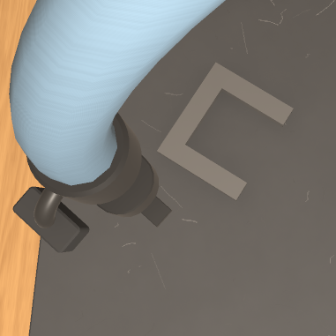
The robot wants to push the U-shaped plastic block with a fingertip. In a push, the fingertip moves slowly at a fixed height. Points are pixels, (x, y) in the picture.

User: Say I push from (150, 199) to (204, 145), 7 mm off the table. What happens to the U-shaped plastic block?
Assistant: It slides along with almost no turn.
